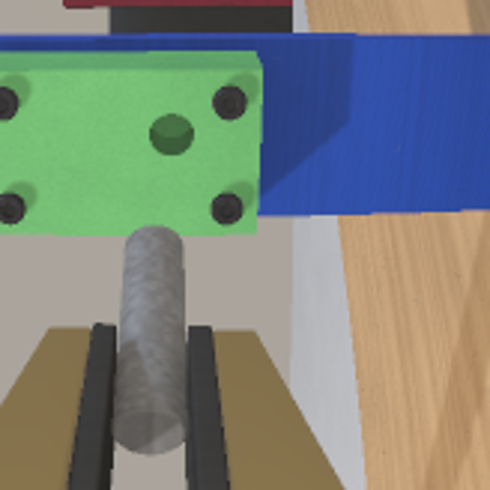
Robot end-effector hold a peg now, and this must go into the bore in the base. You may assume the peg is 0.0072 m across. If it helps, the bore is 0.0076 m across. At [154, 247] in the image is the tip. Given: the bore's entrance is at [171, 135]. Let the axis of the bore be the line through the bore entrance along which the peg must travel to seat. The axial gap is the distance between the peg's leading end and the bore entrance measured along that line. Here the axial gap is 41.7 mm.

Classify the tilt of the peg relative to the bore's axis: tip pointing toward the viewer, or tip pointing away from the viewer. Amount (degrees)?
toward, 9°
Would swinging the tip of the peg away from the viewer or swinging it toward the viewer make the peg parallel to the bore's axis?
away
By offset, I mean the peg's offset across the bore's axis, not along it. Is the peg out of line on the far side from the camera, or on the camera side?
On the camera side, 1.2 mm.
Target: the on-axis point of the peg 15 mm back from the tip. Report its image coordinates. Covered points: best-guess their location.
[152, 330]
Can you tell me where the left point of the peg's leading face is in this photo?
[124, 247]
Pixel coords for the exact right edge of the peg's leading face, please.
[183, 246]
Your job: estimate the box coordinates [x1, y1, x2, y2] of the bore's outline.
[149, 113, 194, 155]
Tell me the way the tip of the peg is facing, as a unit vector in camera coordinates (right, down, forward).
[0.03, -0.45, 0.89]
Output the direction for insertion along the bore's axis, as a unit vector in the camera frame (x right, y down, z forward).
[0.03, -0.31, 0.95]
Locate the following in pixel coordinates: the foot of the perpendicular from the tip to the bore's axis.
[176, 255]
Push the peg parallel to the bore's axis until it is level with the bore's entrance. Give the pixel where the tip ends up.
[155, 128]
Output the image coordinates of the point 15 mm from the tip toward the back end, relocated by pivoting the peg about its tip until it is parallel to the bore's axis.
[153, 313]
